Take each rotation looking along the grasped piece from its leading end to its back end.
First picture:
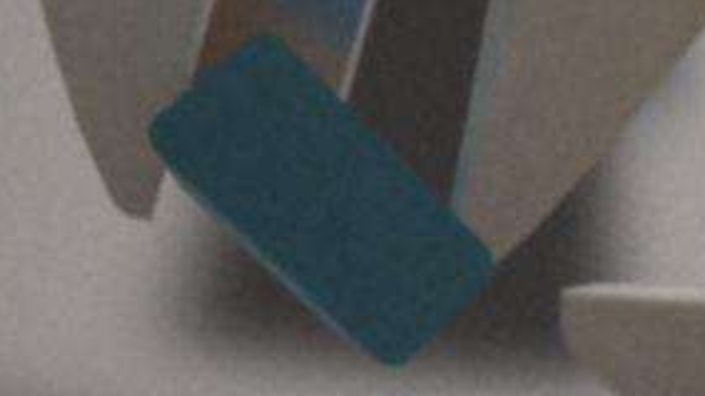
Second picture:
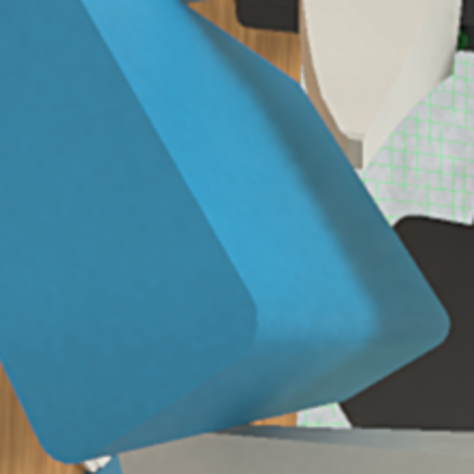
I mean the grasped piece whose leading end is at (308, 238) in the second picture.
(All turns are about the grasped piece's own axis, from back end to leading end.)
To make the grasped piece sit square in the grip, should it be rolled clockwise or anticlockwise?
Anticlockwise
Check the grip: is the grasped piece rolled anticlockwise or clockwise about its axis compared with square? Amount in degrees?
Clockwise, 32°
